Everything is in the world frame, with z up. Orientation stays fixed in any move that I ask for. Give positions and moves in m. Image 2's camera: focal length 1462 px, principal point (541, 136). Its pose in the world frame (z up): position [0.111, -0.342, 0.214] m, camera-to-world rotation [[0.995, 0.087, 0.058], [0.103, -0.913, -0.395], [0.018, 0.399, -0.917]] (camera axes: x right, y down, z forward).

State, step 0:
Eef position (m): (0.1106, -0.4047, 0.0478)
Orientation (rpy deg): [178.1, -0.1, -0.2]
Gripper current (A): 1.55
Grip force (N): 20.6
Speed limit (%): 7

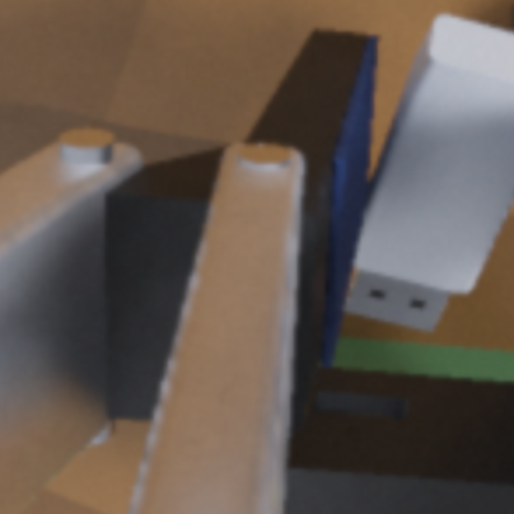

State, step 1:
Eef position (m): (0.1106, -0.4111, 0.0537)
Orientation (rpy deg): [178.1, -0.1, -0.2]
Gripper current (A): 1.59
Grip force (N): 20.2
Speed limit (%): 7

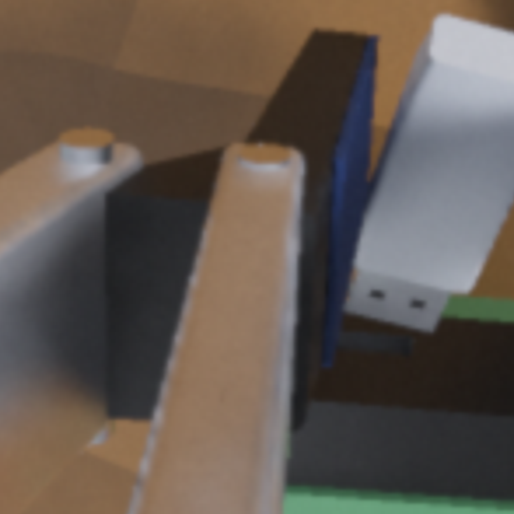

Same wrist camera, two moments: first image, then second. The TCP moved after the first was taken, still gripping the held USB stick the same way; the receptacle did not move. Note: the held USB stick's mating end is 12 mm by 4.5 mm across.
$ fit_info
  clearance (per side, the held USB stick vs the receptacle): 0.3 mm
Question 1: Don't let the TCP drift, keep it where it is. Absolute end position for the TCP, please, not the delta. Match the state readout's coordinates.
(0.1106, -0.4111, 0.0537)
